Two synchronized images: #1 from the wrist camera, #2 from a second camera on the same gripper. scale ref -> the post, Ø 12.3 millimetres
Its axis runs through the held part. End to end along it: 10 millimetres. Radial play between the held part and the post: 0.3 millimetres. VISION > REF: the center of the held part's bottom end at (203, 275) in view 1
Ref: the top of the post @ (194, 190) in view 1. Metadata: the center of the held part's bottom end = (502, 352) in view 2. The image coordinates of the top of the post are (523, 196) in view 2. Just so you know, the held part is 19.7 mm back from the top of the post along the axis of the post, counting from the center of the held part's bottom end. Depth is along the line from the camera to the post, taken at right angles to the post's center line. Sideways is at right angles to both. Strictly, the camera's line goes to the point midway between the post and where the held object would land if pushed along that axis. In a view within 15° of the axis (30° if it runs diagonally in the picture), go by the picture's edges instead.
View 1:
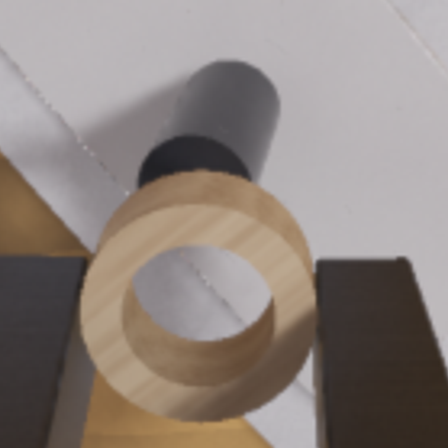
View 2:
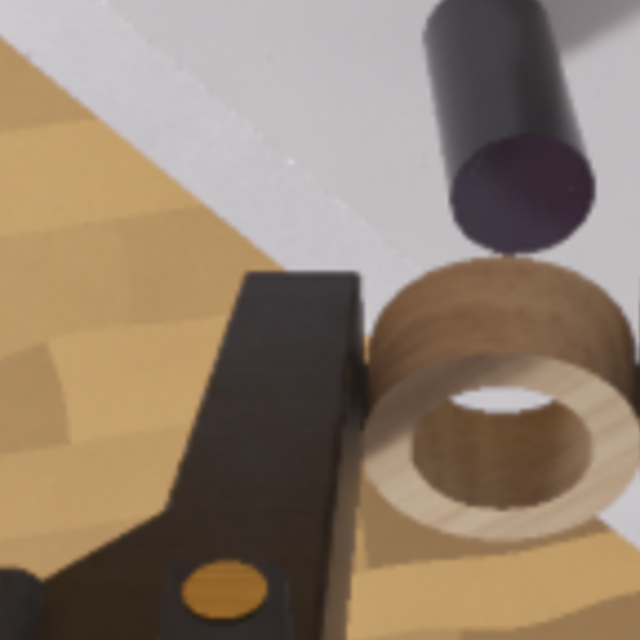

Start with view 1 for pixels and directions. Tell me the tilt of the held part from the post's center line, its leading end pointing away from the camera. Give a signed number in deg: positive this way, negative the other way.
7
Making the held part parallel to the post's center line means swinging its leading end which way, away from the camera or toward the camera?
toward
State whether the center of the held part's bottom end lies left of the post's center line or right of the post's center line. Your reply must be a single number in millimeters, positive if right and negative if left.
3.8
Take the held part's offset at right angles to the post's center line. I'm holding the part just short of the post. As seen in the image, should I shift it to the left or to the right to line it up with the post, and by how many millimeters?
To the left, 3.8 mm
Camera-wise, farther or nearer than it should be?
Nearer
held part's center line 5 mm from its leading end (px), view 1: (200, 295)
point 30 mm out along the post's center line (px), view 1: (135, 326)
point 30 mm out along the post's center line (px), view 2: (577, 439)
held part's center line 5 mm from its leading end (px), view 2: (502, 400)
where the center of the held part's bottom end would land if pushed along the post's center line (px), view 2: (473, 200)
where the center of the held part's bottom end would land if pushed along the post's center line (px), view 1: (233, 191)
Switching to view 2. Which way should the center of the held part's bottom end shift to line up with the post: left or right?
right
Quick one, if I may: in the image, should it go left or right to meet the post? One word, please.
right
